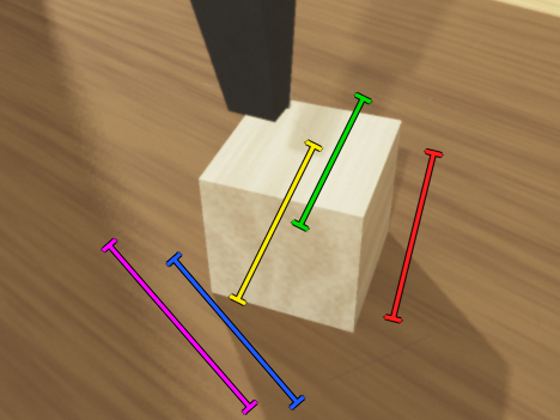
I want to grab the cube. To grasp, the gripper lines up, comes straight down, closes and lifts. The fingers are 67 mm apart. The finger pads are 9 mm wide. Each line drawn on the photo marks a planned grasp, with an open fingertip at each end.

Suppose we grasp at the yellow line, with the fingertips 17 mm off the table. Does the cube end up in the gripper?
Yes.
